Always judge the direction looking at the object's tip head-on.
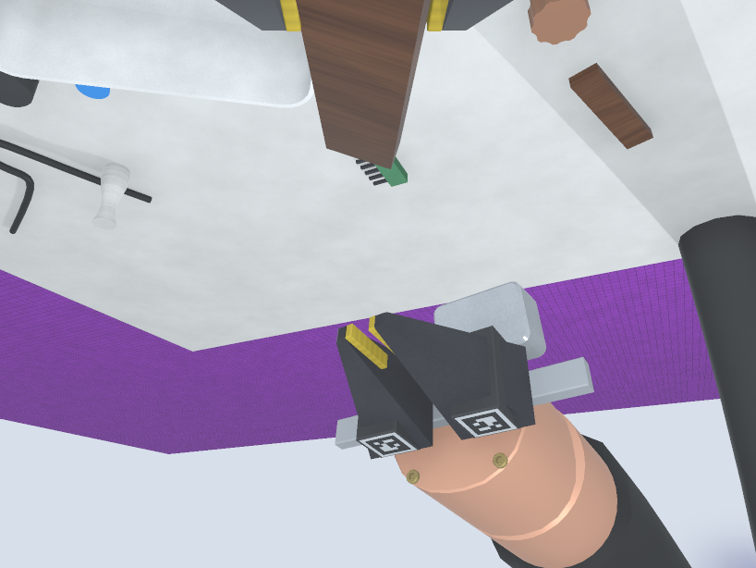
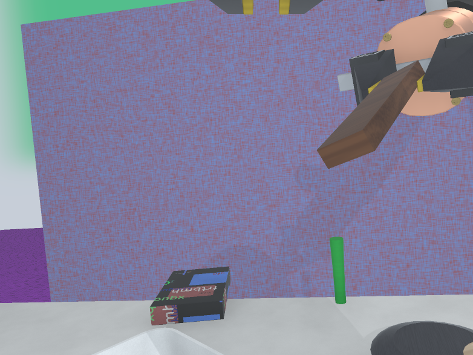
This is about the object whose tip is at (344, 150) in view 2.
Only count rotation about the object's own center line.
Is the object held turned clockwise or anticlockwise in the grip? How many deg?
Anticlockwise, 19 degrees

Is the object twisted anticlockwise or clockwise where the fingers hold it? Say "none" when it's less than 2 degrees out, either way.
Anticlockwise

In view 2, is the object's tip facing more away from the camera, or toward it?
Toward
